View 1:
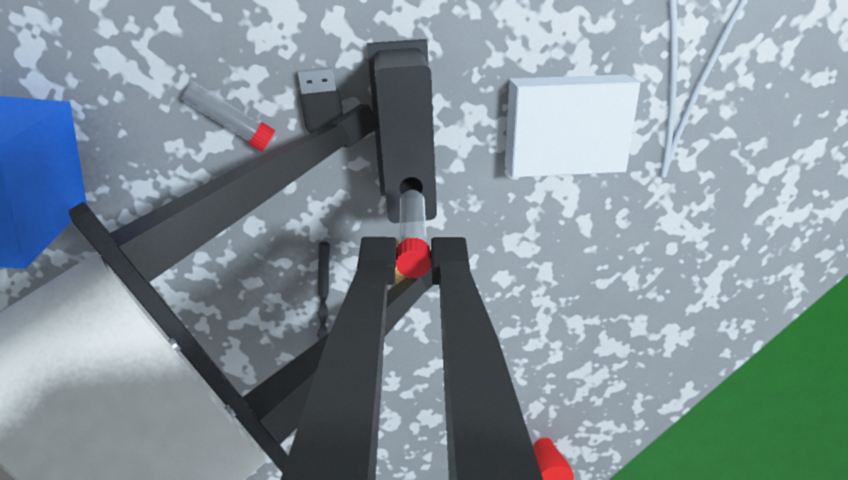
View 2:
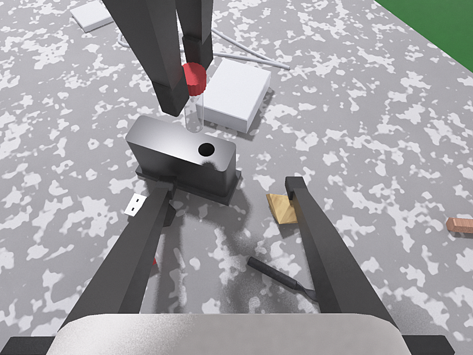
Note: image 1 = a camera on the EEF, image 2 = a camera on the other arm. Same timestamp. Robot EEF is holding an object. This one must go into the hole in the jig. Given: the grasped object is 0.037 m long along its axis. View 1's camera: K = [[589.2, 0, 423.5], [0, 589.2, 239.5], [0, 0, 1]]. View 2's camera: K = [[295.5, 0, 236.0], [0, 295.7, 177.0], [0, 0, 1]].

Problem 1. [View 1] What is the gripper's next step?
Tilt the object's tail end 5° right and 7° to the near side, pivoting on its tip. Shift the object 0.5 mm right and 4.2 mm to the far side. Then slide it straight in.
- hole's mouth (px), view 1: (411, 187)
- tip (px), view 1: (412, 199)
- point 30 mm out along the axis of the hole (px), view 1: (417, 221)
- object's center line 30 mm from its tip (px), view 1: (413, 250)
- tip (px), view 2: (194, 125)
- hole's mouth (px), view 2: (206, 149)
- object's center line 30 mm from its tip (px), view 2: (192, 86)
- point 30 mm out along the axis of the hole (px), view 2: (201, 113)
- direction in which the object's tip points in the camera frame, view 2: [-0.10, 0.37, 0.92]
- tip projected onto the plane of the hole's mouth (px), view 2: (198, 148)
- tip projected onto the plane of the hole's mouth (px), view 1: (408, 178)
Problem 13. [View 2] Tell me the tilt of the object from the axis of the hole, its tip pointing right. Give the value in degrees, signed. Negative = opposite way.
-4
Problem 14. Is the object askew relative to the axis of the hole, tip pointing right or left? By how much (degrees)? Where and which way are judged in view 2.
left, 4°
